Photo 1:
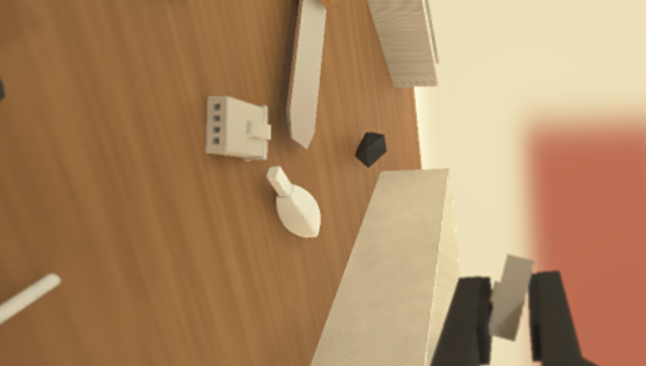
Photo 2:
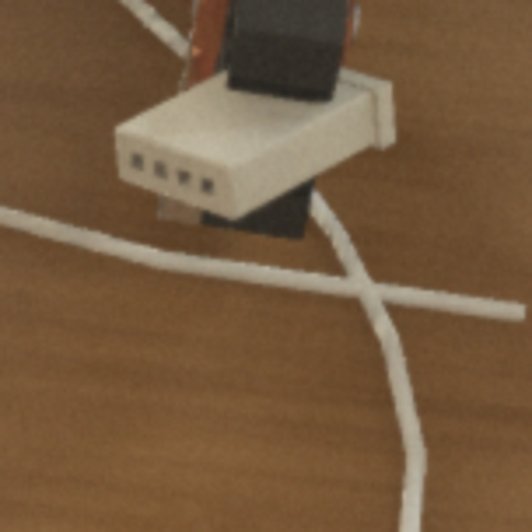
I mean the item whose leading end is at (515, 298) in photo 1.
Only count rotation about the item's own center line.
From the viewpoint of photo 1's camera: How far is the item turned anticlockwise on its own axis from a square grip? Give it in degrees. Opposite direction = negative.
-18

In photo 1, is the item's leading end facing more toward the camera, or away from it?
away

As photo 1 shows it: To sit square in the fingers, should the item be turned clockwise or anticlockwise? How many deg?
anticlockwise, 18 degrees
